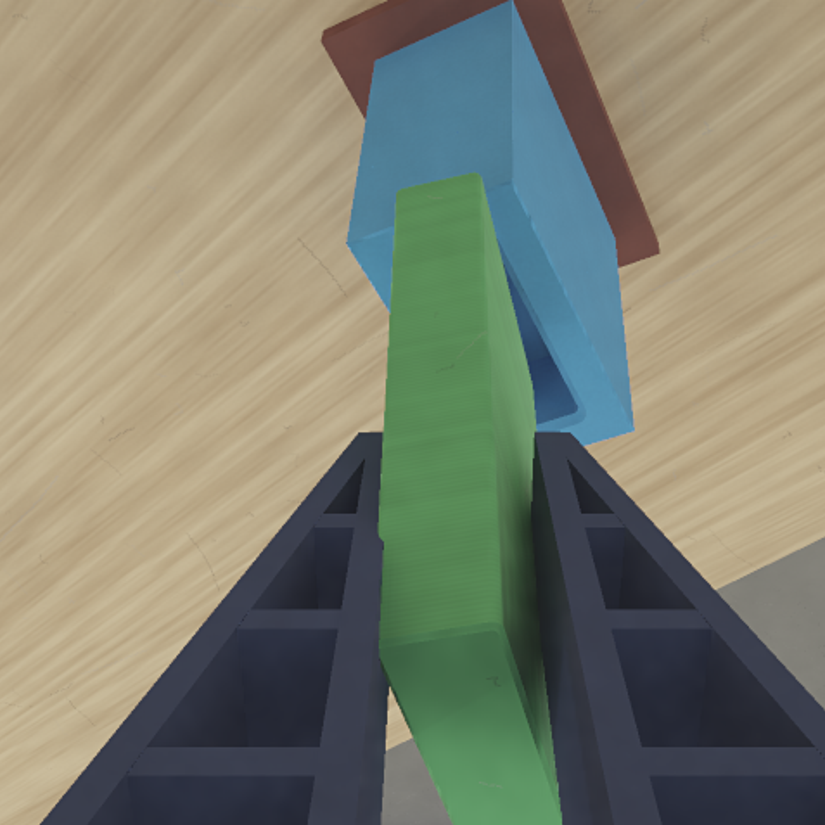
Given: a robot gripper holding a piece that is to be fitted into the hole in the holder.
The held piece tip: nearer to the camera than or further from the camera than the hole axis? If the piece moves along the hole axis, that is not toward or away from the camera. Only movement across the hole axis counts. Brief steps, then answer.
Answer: Leading end at [469, 295], hole at [500, 345]
Gap along the axis ≈ 6.7 mm
Pushed straight in, it lands at [469, 270]
Its miss has a component of 75.0 px nearer to the camera
Scale that way ≈ 4.82 px/mm
Offset = 75.0 / 4.82 = 15.6 mm
Answer: Nearer

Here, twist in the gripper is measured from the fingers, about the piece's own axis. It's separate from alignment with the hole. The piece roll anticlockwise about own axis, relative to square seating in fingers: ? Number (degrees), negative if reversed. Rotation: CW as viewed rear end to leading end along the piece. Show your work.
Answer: Across its leading end, its midline runs from [433, 303] to [505, 288]
Square in the fingers, that would run from [431, 295] to [506, 295]
So it's rolled about 14° anticlockwise
Answer: +14

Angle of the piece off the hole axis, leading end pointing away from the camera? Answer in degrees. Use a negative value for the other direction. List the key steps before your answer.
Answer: Leading end at [469, 295]
50 mm back along its center line: [475, 519]
If it were straight, that would be at [459, 535]
The difference has a component of 15.9 px nearer to the camera
At about 5.16 px/mm, that's 15.9 / 5.16 = 3.1 mm
Its rear end leans asin(3.1 / 50) = 4° that way, so its leading end points further from the camera
Answer: +4

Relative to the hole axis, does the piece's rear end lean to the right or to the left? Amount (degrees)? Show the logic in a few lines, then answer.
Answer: Leading end at [469, 295]
50 mm back along its center line: [475, 519]
If it were straight, that would be at [459, 535]
The difference has a component of 15.5 px to the right
At about 7.82 px/mm, that's 15.5 / 7.82 = 2.0 mm
Its rear end leans asin(2.0 / 50) = 2° that way, so its leading end points to the left
Answer: Right, 2°

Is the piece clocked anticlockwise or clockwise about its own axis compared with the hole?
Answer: Clockwise

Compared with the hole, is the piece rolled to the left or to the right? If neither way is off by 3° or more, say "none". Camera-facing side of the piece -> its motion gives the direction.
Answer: Right

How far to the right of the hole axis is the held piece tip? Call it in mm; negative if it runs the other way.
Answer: -5.3

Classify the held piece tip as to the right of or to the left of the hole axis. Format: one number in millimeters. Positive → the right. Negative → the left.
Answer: -5.3

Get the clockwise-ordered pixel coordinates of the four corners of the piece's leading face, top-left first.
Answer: [399, 190], [476, 173], [529, 386], [462, 399]

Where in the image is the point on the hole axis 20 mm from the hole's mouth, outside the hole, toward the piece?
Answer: [499, 426]

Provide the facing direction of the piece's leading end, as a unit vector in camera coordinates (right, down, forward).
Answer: [0.00, -0.70, 0.71]

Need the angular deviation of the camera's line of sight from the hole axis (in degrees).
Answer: 40°
